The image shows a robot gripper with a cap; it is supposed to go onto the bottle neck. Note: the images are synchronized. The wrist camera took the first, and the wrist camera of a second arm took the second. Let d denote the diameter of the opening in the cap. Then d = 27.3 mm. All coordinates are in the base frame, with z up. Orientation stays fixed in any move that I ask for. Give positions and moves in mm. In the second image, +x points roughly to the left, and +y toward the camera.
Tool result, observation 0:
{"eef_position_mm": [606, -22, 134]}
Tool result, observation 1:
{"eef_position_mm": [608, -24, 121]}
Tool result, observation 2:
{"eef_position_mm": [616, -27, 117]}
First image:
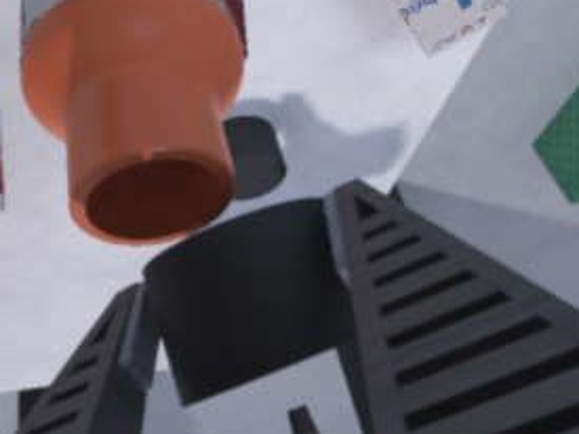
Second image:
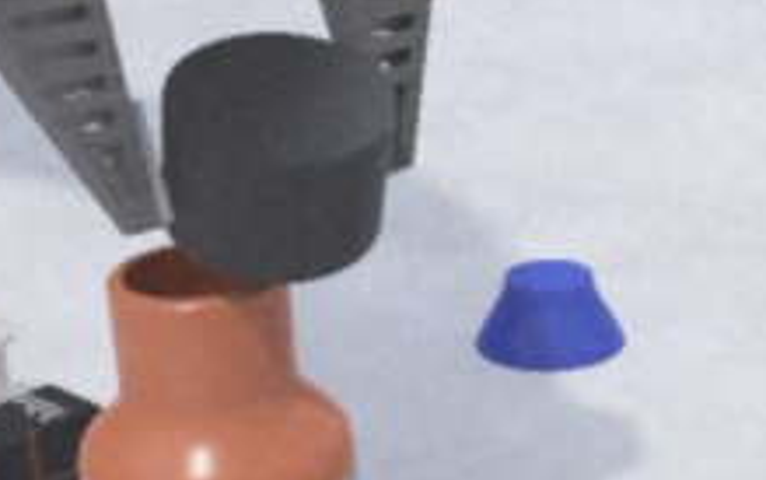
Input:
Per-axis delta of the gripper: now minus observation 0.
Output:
[10, -5, -17]
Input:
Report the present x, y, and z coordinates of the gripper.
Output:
[616, -27, 117]
